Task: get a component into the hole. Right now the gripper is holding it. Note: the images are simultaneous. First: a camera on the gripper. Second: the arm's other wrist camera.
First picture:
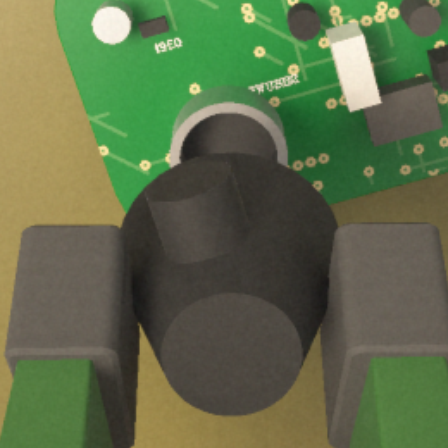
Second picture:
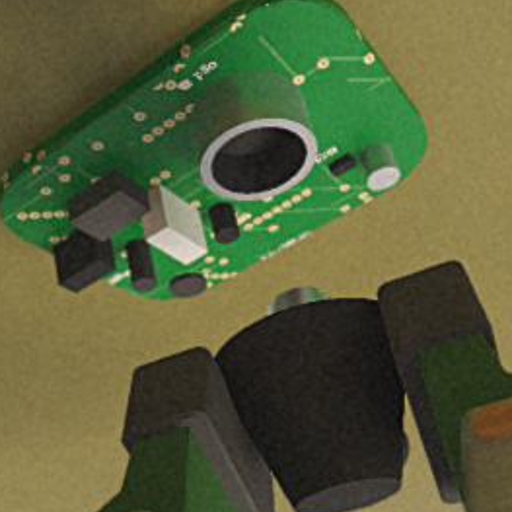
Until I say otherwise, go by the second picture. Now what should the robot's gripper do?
It's lined up and straight, so push it straight in.
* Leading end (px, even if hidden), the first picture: x=229, y=230
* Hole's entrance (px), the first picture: x=228, y=159
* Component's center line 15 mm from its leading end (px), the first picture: x=230, y=288
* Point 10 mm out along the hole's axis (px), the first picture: x=229, y=184
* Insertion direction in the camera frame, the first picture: [0.00, -0.31, 0.95]
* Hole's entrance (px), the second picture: x=259, y=162
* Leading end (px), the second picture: x=297, y=302
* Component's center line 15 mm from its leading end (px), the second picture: x=322, y=400
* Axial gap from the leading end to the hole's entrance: 24.5 mm
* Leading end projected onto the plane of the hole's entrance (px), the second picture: x=259, y=160
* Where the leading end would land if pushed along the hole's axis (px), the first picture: x=227, y=160
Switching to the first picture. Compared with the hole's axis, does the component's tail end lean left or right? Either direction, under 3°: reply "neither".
neither
